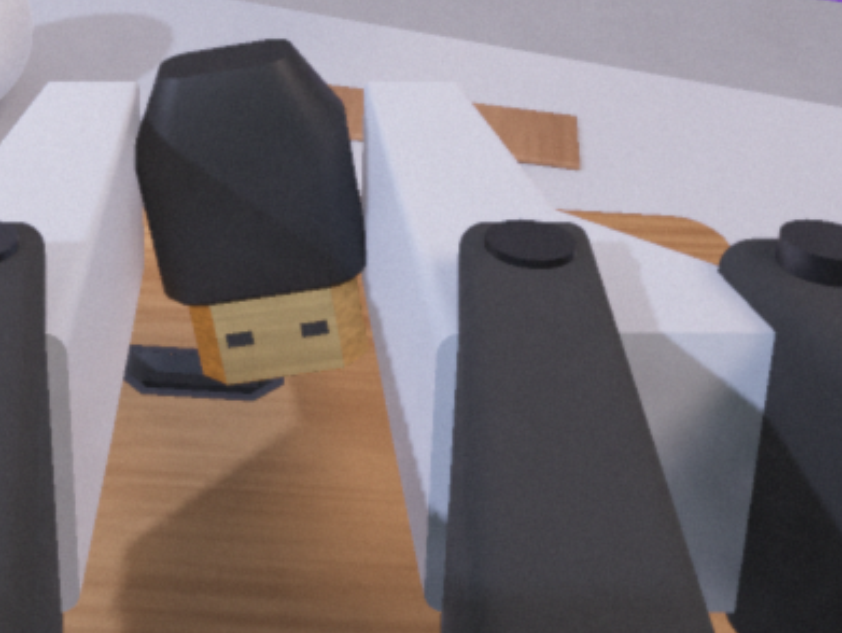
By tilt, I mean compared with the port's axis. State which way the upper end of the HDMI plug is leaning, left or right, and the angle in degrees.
Left, 12 degrees

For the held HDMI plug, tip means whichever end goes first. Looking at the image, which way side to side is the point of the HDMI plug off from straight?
Right

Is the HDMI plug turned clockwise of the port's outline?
No.

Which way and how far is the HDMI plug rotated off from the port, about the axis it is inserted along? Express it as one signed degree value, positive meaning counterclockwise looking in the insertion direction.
+3°

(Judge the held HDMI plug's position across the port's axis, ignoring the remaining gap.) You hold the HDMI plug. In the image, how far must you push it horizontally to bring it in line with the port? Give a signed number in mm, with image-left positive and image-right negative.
+8 mm

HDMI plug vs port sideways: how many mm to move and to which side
8 mm, left

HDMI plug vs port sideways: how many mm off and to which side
8 mm, right

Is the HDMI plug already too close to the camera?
Yes

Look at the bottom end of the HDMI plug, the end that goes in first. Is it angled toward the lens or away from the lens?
toward
